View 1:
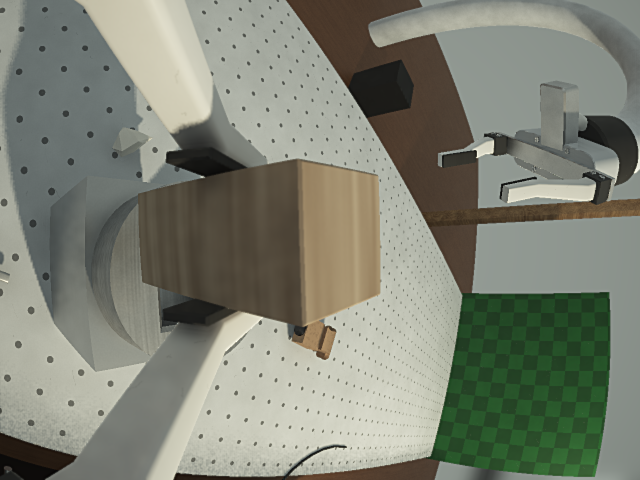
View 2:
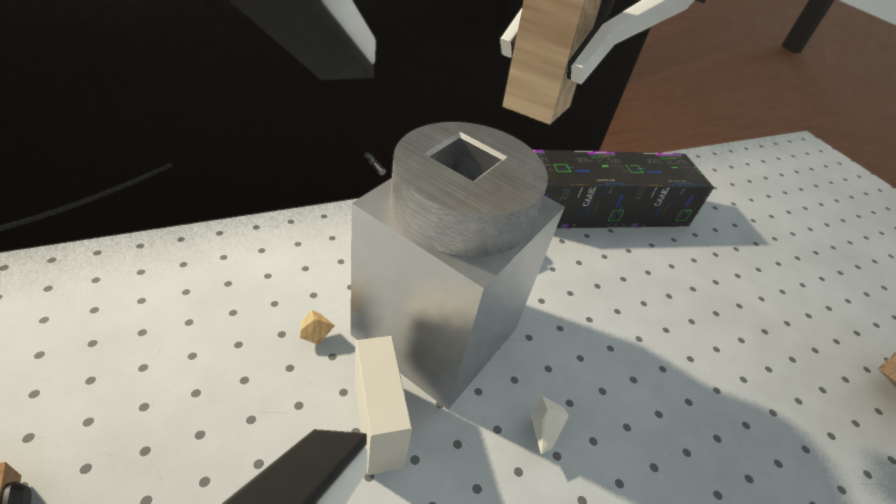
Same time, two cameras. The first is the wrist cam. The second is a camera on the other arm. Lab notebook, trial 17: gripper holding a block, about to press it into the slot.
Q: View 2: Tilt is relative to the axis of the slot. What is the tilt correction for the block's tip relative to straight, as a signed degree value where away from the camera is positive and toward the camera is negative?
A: +2°
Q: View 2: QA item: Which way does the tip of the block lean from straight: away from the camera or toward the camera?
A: The tip leans 2° toward the camera.
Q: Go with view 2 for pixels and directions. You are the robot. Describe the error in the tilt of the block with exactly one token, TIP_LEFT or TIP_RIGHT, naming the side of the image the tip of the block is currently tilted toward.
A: TIP_RIGHT
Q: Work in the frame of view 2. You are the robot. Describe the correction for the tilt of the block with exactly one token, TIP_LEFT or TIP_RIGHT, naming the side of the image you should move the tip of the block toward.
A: TIP_LEFT
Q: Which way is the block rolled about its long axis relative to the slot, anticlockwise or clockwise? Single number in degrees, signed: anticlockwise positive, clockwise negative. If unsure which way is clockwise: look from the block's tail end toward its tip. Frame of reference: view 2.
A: 4
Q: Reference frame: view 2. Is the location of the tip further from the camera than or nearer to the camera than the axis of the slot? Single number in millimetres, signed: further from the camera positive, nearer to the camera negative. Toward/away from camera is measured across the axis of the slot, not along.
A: 12.4
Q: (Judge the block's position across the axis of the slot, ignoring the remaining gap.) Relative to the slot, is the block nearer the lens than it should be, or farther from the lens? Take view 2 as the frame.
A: Farther
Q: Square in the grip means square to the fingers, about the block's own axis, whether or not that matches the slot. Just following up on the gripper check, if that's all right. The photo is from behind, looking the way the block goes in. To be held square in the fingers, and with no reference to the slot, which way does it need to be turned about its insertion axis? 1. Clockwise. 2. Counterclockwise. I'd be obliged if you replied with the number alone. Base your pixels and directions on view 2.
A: 1
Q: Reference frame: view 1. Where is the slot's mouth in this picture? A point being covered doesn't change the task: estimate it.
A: [191, 289]
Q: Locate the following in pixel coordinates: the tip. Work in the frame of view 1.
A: [176, 235]
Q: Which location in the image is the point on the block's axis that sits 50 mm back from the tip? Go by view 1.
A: [292, 237]
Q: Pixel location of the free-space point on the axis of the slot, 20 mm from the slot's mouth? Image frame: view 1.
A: [218, 294]
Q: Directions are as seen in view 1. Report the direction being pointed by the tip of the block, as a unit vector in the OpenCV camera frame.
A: [-0.79, -0.01, 0.61]
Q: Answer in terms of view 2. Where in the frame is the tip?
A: [536, 107]
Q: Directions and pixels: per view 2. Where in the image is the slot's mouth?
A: [466, 155]
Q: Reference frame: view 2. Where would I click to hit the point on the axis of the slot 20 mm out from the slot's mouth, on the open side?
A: [472, 122]
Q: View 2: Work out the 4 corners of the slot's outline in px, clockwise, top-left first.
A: [428, 153], [460, 134], [502, 156], [473, 178]
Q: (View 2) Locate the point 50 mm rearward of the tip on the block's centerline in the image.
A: [562, 2]
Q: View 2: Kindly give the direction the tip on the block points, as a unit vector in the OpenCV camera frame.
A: [-0.11, 0.73, 0.67]
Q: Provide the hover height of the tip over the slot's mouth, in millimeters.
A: 29.9 mm
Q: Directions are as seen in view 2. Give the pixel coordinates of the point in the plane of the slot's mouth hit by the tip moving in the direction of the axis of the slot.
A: [522, 155]
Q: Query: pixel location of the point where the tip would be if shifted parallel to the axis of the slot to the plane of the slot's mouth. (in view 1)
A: [140, 238]
